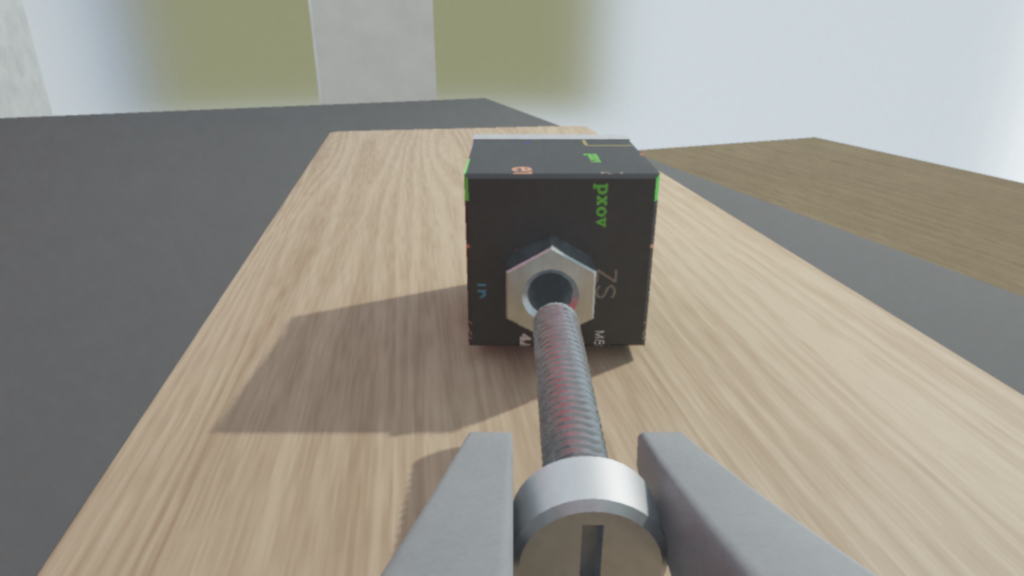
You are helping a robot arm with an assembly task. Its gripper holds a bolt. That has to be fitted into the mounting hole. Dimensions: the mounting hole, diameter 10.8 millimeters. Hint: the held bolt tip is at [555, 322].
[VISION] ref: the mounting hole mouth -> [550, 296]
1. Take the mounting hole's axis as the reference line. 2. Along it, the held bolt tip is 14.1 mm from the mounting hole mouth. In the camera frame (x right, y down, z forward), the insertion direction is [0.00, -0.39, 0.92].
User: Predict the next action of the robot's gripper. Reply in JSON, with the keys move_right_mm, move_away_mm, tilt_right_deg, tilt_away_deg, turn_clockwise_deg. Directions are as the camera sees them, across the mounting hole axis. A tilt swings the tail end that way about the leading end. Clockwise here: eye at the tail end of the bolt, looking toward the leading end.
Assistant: {"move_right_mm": -0.3, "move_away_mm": -0.1, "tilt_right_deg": 0, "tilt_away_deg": 0, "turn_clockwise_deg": 0}
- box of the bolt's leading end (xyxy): [533, 302, 577, 342]
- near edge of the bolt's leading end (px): [552, 302]
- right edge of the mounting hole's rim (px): [573, 292]
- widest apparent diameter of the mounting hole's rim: 46 px
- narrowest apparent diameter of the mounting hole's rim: 42 px
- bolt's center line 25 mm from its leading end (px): [564, 384]
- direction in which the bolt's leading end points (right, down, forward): [0.00, -0.39, 0.92]
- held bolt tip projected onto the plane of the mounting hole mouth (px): [551, 296]
